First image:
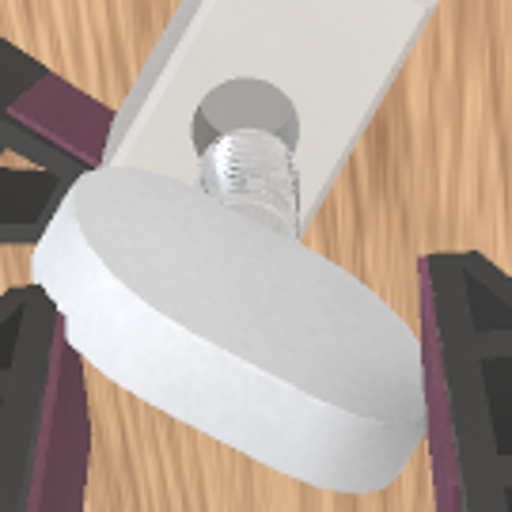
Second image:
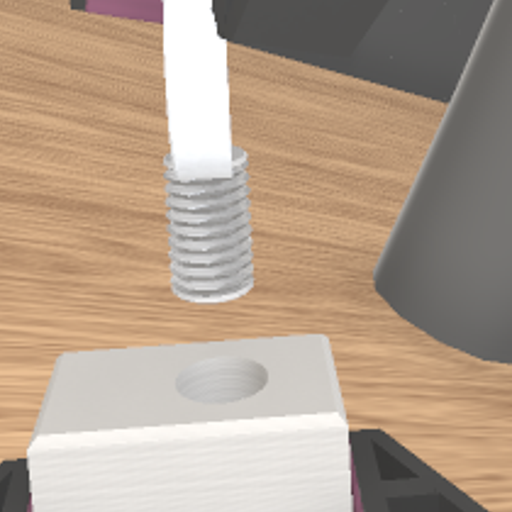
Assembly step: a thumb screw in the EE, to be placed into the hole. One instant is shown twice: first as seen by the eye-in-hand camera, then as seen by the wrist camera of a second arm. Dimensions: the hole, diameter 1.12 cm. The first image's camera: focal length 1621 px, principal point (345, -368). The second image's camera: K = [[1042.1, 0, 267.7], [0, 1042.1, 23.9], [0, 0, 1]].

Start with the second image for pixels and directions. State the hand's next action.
It's lined up and straight, so slide it straight in.
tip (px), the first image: (248, 174)
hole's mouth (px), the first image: (245, 130)
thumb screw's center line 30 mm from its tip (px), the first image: (237, 337)
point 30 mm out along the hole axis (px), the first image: (237, 265)
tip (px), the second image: (212, 287)
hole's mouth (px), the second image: (221, 379)
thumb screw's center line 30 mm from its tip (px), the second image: (198, 35)
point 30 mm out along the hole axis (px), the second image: (204, 134)
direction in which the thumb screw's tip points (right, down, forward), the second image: [0.05, 0.99, 0.16]
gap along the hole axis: 11 mm
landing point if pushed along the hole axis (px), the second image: (219, 377)
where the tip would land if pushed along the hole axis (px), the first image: (250, 129)
